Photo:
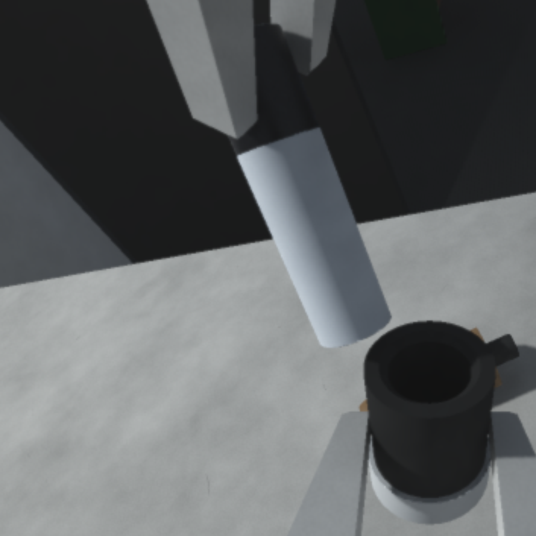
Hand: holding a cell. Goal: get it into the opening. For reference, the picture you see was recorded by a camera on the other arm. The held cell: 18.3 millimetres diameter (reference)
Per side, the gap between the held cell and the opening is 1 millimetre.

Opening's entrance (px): (429, 365)
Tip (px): (356, 330)
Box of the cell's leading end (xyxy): [320, 313, 392, 348]
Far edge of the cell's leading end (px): (361, 316)
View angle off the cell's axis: 72.0 degrees
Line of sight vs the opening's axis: 43.2 degrees
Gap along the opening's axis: 5.0 mm
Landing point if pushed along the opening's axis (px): (358, 344)
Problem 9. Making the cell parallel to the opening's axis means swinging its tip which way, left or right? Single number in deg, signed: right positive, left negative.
-16.3
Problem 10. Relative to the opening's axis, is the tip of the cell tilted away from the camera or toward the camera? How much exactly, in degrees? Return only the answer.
Toward, 22.9 degrees
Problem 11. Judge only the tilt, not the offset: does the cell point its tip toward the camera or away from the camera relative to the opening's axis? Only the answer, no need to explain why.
Toward
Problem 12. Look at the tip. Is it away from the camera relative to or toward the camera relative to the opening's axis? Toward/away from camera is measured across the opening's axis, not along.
Away
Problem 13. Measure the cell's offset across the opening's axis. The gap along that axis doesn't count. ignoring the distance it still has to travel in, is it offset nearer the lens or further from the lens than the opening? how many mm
further from the lens, 8.5 mm
